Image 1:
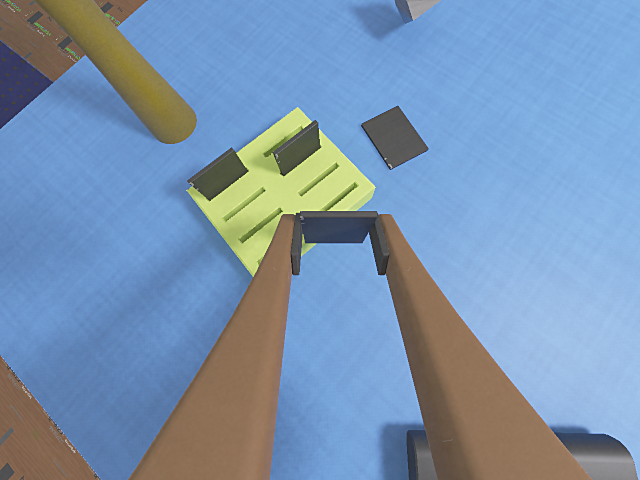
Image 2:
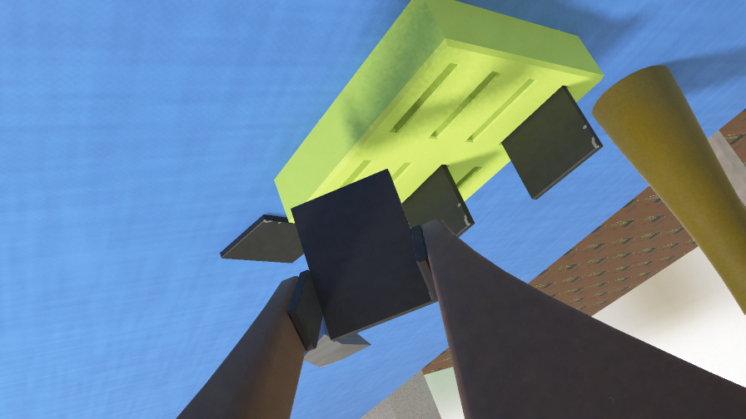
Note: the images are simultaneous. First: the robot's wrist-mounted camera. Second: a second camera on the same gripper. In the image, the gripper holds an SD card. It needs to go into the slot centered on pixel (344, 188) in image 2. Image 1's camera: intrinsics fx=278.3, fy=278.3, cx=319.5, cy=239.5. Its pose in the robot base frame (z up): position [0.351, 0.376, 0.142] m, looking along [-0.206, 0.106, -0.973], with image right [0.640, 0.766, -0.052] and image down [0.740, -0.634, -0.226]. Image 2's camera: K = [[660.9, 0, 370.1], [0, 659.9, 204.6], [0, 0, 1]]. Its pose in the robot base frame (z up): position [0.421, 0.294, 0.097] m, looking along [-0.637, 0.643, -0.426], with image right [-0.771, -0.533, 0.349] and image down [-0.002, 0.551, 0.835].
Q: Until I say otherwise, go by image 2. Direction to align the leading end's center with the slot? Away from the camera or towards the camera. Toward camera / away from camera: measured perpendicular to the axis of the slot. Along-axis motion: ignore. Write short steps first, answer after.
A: Image 2: leading end at [339, 189], slot at [344, 188]
Image 1: leading end at [333, 241], slot at [337, 199]
Let g be the gap along the axis, d the offset away from image 2's camera, and s the offset to the right in image 2
s ≈ -1.1 mm
In image 2 it looks -0.1 mm out along the axis: 0.89 g + 0.46 d = -0.1
In image 1 it looks -17.4 mm out along the axis: 0.36 g + 0.93 d + 0.09 s = -17.4
Solving: g = 11.9 mm, d = -23.2 mm
So: away
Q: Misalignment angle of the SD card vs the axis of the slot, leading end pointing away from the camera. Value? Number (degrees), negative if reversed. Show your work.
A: Leading end at [339, 189]
30 mm back along its center line: [381, 312]
If it were straight, that would be at [387, 308]
The difference has a component of 1.9 px away from the camera
At about 1.36 px/mm, that's 1.9 / 1.36 = 1.4 mm
Its back end leans asin(1.4 / 30) = 3° that way, so its leading end points towards the camera
So: -3
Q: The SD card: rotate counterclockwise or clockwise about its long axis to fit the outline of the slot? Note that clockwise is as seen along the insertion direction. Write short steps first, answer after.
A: Across its leading end, its midline runs from [291, 209] to [388, 169]
Matched to the slot, that would run from [313, 215] to [368, 161]
So it's rolled about 40° clockwise
So: counterclockwise
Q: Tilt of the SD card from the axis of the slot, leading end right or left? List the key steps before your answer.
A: Leading end at [339, 189]
30 mm back along its center line: [381, 312]
If it were straight, that would be at [387, 308]
The difference has a component of 6.6 px left
At about 4.78 px/mm, that's 6.6 / 4.78 = 1.4 mm
Its back end leans asin(1.4 / 30) = 3° that way, so its leading end points right
So: right
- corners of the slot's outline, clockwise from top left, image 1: [315, 213], [354, 181], [358, 185], [319, 217]
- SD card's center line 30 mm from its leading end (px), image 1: [338, 216]
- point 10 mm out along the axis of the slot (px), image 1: [337, 190]
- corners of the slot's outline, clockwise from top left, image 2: [364, 161], [372, 161], [325, 213], [317, 213]
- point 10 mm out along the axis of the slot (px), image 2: [356, 220]
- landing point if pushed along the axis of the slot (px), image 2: [322, 147]
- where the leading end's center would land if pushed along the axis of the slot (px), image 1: [333, 246]
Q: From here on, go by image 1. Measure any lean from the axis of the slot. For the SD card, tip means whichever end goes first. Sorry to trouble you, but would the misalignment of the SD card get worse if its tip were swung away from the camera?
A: No
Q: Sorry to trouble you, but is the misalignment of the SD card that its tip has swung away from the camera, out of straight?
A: No
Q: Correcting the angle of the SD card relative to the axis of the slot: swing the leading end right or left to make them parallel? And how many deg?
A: right, 3°
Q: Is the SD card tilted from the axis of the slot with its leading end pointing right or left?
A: left
